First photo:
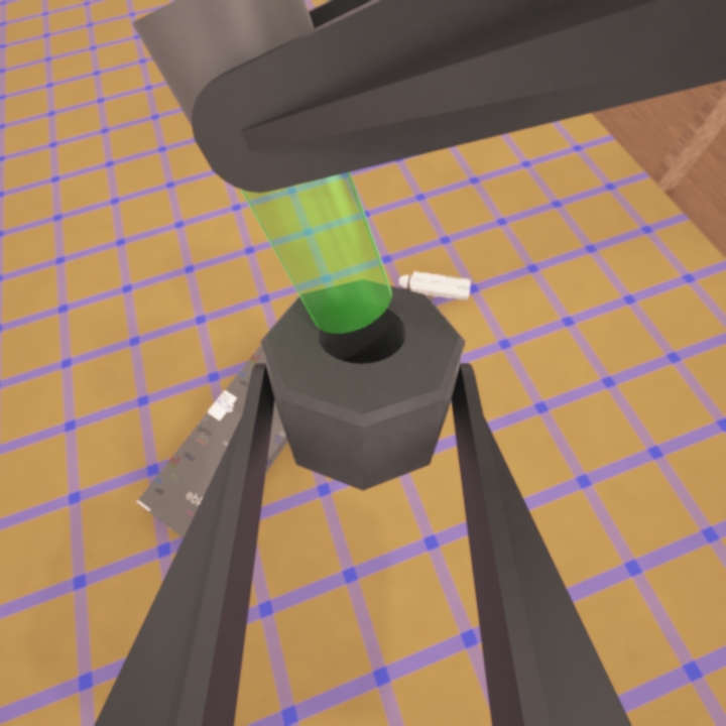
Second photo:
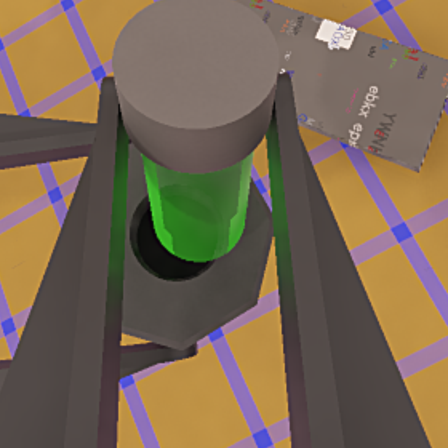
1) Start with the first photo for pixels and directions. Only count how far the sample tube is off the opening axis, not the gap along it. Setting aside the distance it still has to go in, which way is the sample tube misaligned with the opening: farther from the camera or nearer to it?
Farther

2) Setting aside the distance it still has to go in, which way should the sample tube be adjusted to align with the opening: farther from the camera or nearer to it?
Nearer

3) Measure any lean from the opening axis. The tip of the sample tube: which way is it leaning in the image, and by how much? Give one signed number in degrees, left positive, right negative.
-18°

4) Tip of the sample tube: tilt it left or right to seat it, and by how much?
Left by 18°

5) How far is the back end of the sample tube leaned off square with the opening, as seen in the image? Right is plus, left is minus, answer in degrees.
-18°

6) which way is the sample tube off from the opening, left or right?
left

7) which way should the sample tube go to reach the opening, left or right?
right
